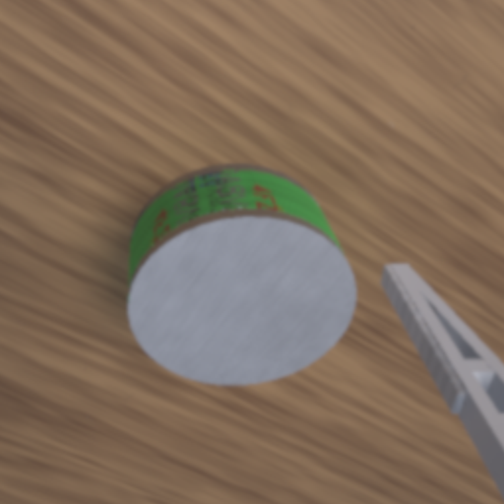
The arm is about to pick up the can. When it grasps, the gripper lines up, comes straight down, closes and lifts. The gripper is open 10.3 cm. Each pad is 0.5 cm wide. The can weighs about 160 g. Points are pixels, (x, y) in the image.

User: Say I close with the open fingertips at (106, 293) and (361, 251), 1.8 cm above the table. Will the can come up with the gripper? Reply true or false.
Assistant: true
